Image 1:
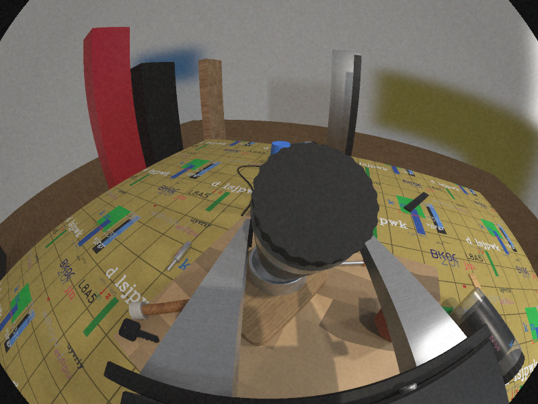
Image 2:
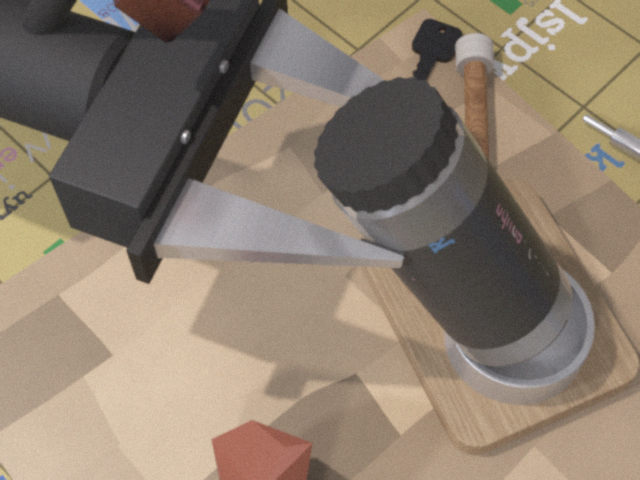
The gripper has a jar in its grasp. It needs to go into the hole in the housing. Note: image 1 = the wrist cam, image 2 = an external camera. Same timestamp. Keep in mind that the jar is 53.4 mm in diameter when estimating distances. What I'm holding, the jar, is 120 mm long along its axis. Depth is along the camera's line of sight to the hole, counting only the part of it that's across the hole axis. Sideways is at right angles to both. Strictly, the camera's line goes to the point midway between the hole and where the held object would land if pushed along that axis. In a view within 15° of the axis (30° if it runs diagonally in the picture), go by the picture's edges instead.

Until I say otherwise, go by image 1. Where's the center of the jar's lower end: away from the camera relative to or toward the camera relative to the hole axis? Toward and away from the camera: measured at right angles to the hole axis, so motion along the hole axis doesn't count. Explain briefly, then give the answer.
Image 1: lower end at (286, 252), hole at (279, 258)
Image 2: lower end at (513, 312), hole at (521, 318)
Let g be the gap along the axis, d the offset away from image 1's camera, and s the offset to the right in image 1
s ≈ 6.1 mm
In image 1 it looks 6.4 mm out along the axis: 0.65 g + 0.76 d - 0.02 s = 6.4
In image 2 it looks -4.2 mm across the axis (right is positive): 1.0 d - 0.07 s = -4.2
Solving: g = 14.4 mm, d = -3.8 mm
=> Toward

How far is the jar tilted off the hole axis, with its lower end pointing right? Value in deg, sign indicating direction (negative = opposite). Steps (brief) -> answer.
Lower end at (286, 252)
50 mm back along its center line: (293, 239)
If it were straight, that would be at (289, 209)
The difference has a component of 5.2 px right
At about 1.34 px/mm, that's 5.2 / 1.34 = 3.9 mm
Its tail end leans asin(3.9 / 50) = 4° that way, so its lower end points left
=> -4

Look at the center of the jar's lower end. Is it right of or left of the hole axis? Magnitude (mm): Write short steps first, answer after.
Lower end at (286, 252), hole at (279, 258)
Gap along the axis ≈ 14.4 mm
Pushed straight in, it lands at (285, 261)
Its miss has a component of 6.1 px right
Scale that way ≈ 1.0 px/mm
Offset = 6.1 / 1.0 = 6.1 mm
=> 6.1 mm right

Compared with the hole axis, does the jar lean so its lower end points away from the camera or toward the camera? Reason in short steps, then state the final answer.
If it were straight, the jar would be seen about 43° from end-on
It's seen about 12° from end-on
Its tail end leans 43 - 12 = 31° toward the camera, so its lower end points away from the camera
=> Away

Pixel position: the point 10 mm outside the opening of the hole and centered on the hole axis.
(280, 252)

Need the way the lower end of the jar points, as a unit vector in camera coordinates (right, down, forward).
[-0.02, 0.42, 0.91]

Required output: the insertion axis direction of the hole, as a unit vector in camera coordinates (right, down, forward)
[0.00, 0.84, 0.54]

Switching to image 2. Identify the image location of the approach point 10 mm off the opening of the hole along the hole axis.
(525, 309)

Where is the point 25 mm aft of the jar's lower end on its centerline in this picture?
(488, 280)

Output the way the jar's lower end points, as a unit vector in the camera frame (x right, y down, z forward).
[0.50, 0.55, 0.66]

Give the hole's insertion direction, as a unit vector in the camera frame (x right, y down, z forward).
[0.00, 0.47, 0.88]

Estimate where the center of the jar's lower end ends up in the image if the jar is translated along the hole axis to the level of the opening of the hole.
(508, 326)
